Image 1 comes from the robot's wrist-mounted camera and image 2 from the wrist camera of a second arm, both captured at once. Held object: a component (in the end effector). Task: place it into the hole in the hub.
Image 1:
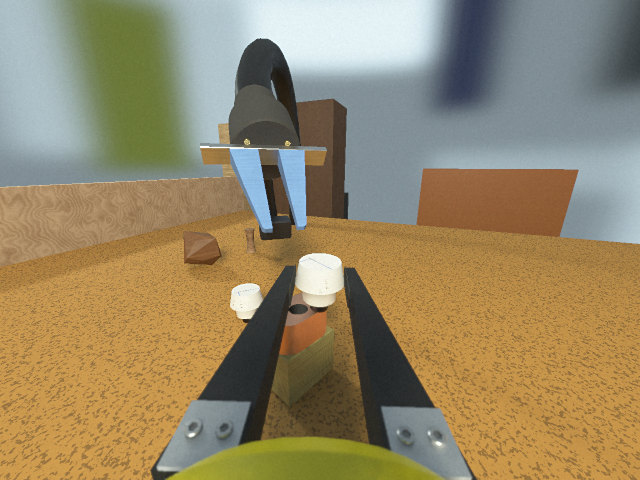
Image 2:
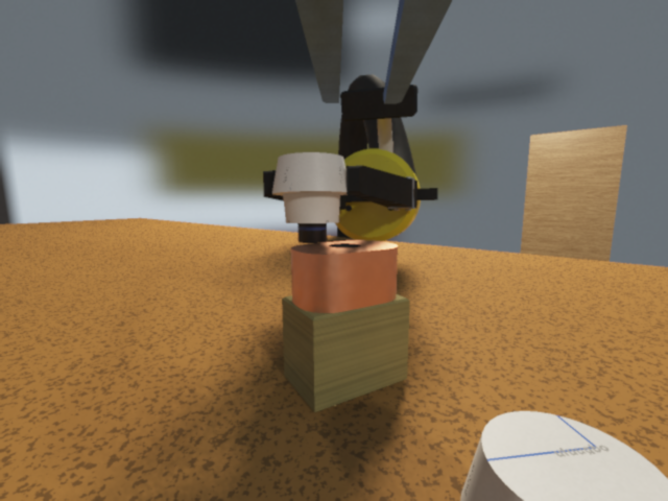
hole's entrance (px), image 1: [298, 309]
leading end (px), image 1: [318, 307]
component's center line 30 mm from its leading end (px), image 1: [320, 270]
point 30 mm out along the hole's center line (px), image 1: [297, 270]
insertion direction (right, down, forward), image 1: [0.00, 0.96, 0.28]
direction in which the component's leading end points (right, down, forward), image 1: [-0.03, 0.94, 0.33]
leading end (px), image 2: [312, 241]
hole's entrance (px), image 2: [344, 245]
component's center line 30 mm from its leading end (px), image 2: [311, 174]
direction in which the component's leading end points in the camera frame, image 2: [0.01, 0.99, 0.10]
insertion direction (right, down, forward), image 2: [0.00, 0.99, 0.16]
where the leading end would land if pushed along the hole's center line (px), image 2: [312, 244]
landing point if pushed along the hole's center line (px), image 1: [318, 308]
